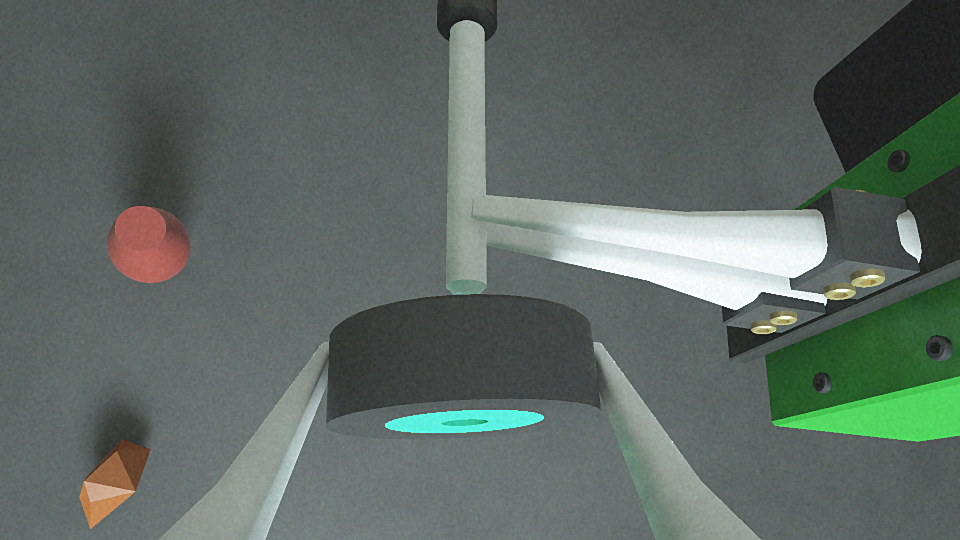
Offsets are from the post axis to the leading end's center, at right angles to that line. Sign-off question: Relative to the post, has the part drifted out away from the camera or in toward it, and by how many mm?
In toward the camera, 1.1 mm
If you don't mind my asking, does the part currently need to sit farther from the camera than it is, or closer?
farther
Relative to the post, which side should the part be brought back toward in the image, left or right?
Right
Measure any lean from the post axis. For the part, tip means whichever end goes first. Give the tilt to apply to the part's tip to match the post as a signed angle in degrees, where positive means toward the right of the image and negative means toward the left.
+3°
